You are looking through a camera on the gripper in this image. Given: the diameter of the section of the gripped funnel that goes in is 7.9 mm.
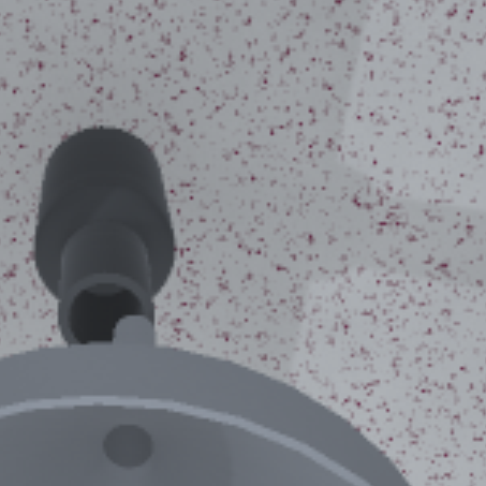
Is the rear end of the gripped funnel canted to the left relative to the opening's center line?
Yes
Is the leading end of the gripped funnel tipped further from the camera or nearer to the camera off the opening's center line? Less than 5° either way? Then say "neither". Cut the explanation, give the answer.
neither
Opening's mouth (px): [106, 318]
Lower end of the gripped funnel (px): [134, 333]
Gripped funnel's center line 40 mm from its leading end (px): [127, 466]
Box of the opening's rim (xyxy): [68, 283, 144, 352]
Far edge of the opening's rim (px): [108, 352]
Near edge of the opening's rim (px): [104, 282]
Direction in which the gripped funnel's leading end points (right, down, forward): [0.11, -0.35, 0.93]
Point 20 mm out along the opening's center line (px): [107, 373]
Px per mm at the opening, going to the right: 6.3
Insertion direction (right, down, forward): [0.06, -0.35, 0.94]
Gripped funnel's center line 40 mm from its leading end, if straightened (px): [146, 465]
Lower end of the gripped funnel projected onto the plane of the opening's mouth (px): [134, 324]
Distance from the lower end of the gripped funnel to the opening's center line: 4.5 mm
